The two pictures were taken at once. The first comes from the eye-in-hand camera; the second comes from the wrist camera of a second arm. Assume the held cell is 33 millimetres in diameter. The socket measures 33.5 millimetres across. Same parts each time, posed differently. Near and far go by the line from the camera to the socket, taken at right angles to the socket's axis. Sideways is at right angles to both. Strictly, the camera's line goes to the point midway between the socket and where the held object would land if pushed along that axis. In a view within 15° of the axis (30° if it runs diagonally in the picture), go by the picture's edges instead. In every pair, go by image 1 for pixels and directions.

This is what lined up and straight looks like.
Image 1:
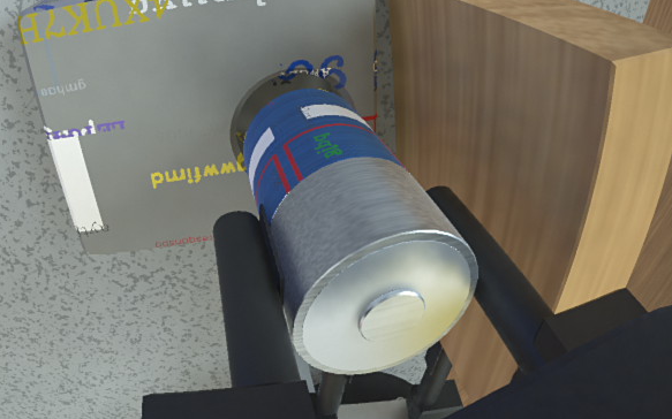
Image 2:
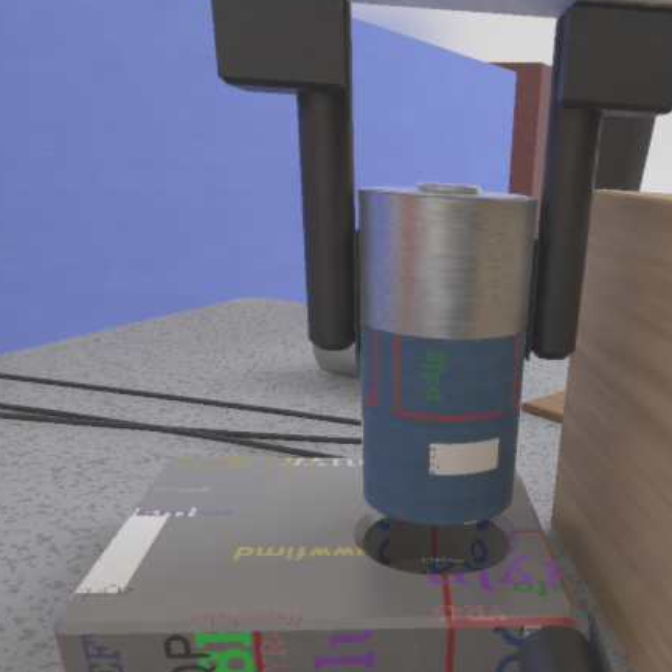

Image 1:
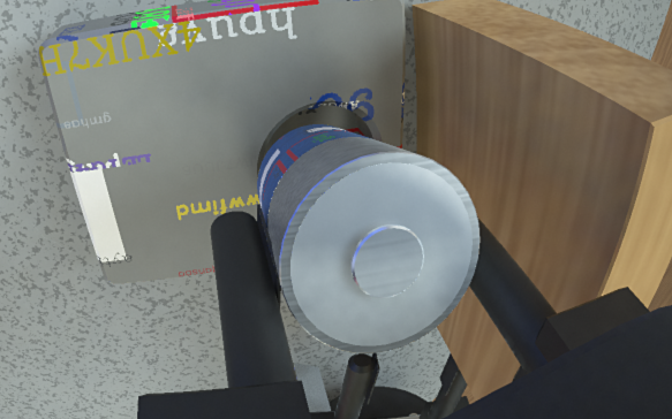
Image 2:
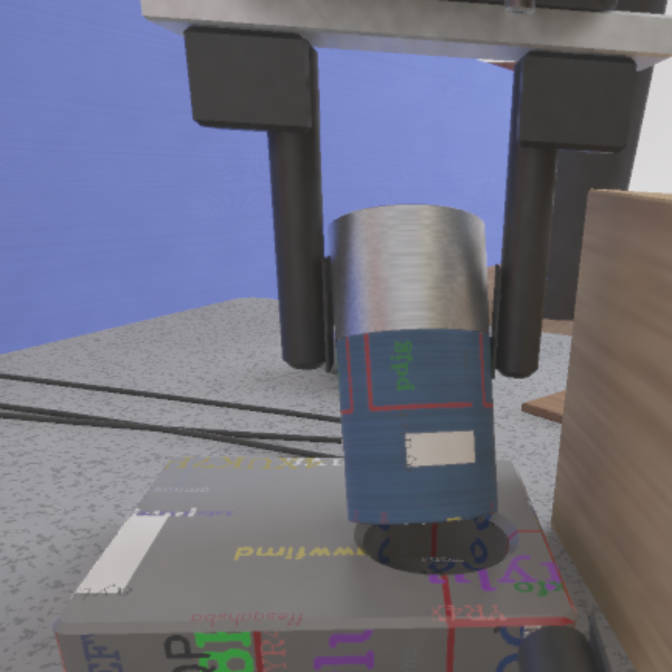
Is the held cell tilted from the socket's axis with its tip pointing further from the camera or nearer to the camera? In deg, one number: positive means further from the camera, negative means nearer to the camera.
+20.4

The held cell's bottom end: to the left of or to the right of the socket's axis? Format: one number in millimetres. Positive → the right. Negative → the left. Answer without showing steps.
-4.2

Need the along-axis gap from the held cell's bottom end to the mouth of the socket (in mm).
5.8

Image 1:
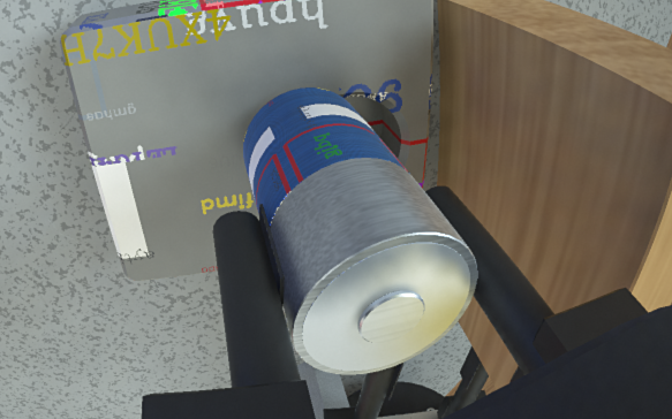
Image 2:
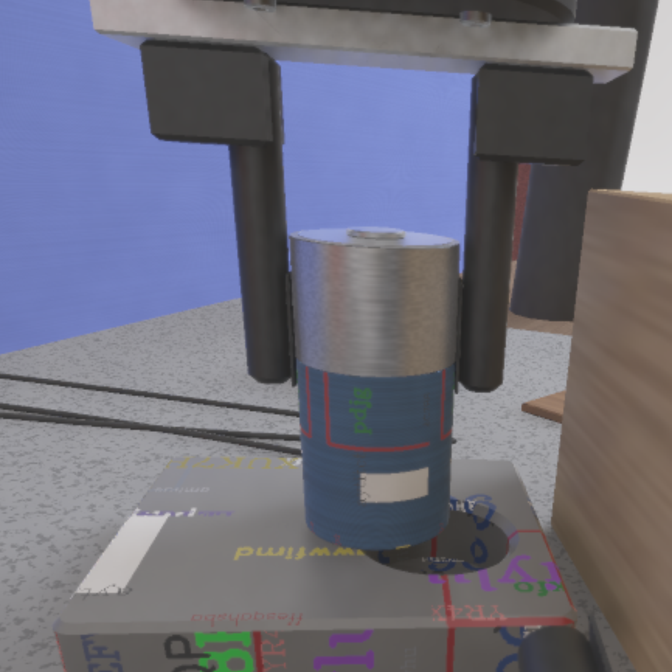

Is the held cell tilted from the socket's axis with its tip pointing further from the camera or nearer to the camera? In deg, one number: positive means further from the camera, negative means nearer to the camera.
0.0

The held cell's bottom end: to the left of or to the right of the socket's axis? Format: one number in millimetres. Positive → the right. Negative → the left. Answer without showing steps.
-9.2

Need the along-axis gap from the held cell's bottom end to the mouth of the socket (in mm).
1.0

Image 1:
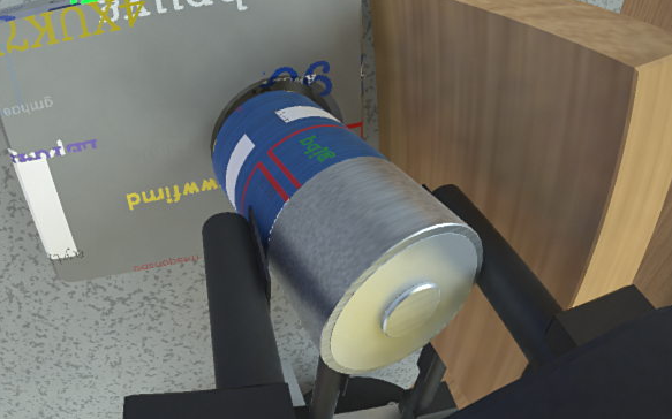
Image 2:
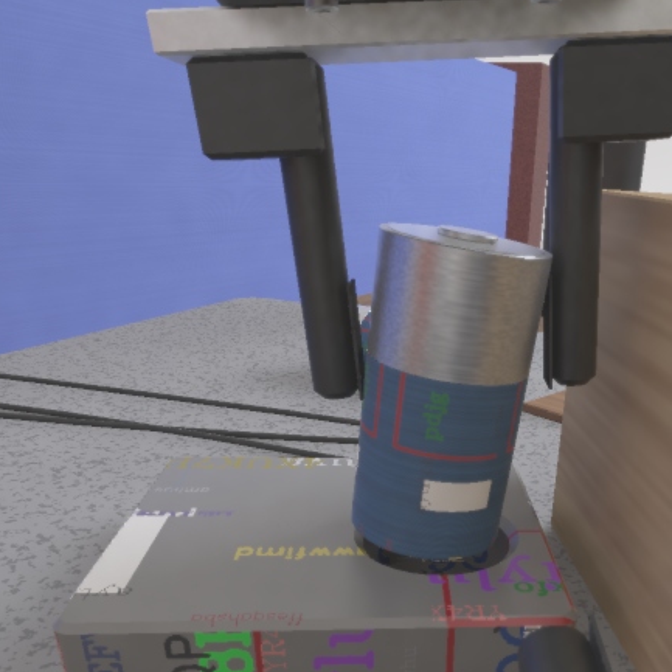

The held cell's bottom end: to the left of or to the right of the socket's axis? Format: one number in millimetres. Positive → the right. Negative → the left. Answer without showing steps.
-2.6

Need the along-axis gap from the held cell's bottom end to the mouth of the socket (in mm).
2.5

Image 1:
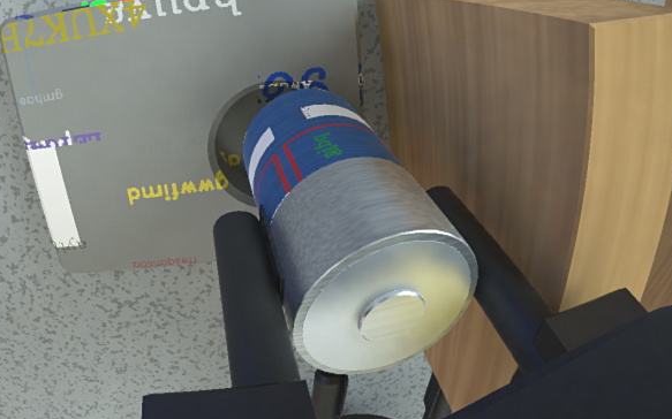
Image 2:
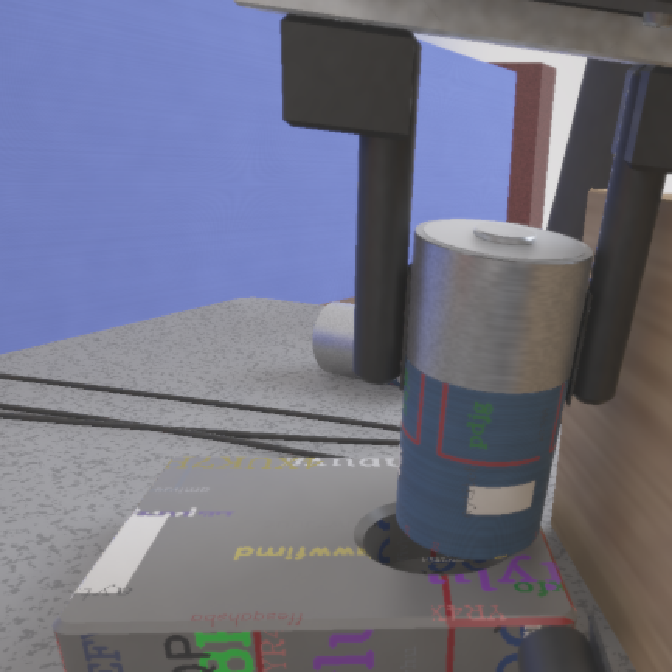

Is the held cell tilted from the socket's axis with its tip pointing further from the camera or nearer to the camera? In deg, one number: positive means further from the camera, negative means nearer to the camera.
-7.1

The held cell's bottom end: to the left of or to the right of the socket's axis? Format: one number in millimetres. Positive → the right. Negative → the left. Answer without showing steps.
+6.8

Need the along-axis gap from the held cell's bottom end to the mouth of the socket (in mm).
3.4

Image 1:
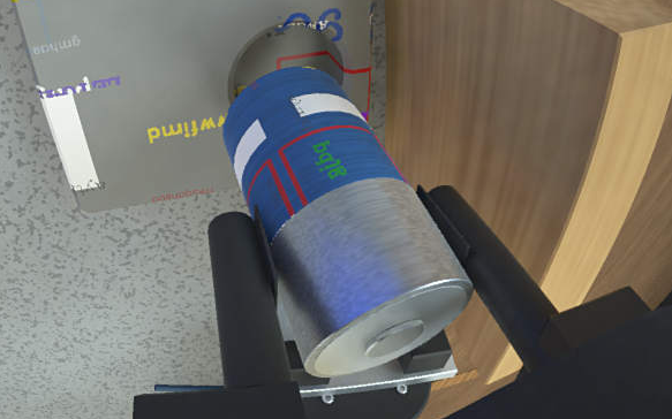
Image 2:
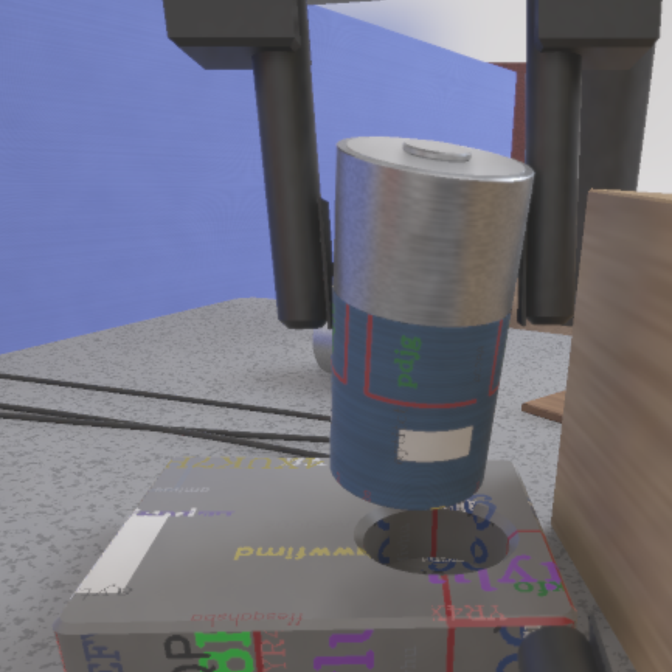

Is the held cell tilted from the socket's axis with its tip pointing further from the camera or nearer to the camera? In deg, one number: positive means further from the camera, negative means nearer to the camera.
-9.6

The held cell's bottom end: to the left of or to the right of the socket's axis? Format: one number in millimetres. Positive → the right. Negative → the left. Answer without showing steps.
-6.9

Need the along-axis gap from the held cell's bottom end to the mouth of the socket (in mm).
16.6
